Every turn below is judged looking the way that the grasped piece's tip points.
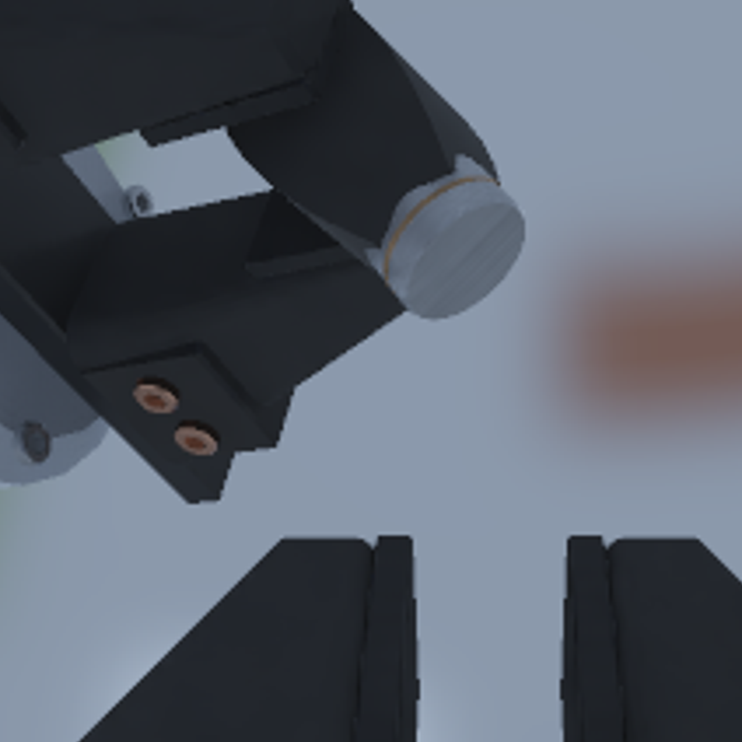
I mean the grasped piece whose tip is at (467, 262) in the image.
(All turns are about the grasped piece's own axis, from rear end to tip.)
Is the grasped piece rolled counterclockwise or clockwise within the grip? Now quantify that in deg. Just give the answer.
11.6° clockwise
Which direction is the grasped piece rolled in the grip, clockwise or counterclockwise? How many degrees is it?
11.6° clockwise
